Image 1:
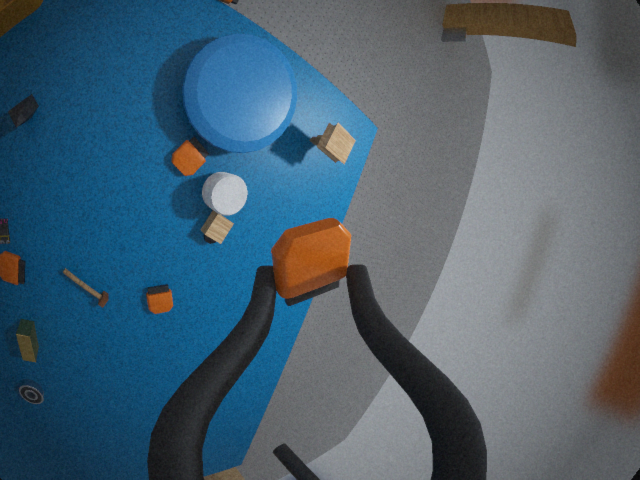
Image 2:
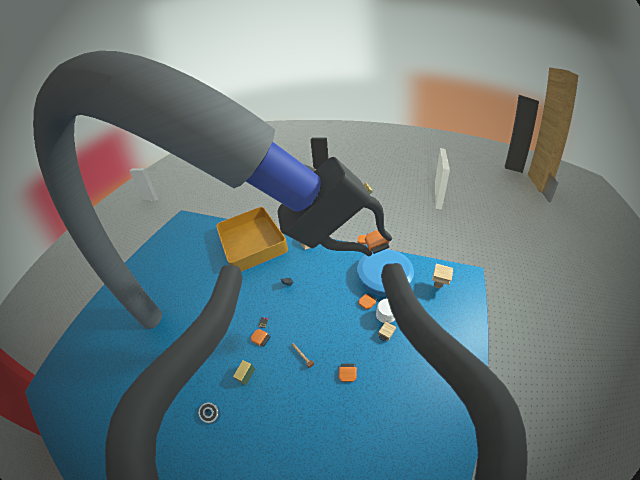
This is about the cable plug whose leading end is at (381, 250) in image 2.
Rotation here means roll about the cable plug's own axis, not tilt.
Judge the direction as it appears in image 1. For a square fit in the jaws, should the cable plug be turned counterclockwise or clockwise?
Clockwise
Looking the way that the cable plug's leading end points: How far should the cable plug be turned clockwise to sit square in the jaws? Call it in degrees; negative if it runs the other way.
+26
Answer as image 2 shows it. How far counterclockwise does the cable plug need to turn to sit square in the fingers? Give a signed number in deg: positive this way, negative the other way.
+26
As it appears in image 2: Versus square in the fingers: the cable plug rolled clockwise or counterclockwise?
Clockwise
